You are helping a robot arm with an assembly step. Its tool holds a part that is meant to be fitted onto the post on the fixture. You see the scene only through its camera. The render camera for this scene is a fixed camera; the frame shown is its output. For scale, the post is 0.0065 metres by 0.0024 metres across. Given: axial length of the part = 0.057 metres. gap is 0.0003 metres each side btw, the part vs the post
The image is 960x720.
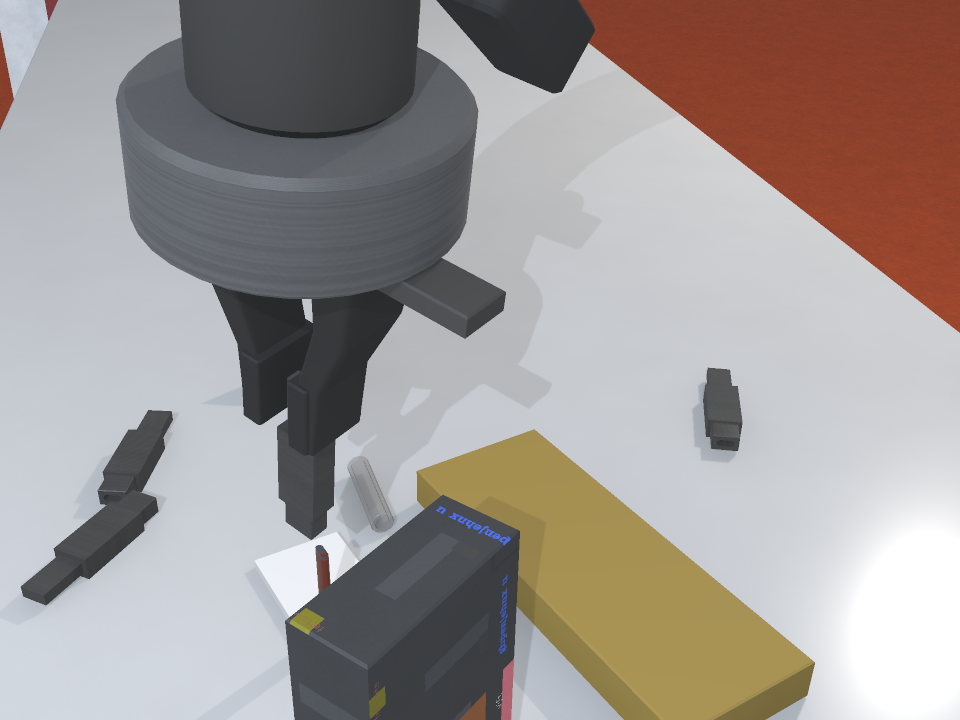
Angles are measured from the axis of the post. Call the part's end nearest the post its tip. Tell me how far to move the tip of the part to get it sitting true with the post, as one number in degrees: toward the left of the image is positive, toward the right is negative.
-3°
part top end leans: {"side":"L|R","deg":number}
{"side":"R","deg":3}
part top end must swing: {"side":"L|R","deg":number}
{"side":"L","deg":3}
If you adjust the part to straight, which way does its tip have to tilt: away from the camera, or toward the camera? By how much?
Toward the camera, 10 degrees
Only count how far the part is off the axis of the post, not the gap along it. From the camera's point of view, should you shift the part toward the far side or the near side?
The far side
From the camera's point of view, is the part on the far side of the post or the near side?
The near side
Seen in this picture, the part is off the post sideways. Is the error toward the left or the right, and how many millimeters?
Toward the left, 4.1 mm
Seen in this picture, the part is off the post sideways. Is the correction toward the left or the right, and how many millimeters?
Toward the right, 4.1 mm
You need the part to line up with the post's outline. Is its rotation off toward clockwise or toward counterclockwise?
It's off toward counterclockwise.
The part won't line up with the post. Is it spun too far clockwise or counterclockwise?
It's spun 22° too far counterclockwise.
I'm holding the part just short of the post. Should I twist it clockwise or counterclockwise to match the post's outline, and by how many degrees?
Clockwise, 22 degrees.
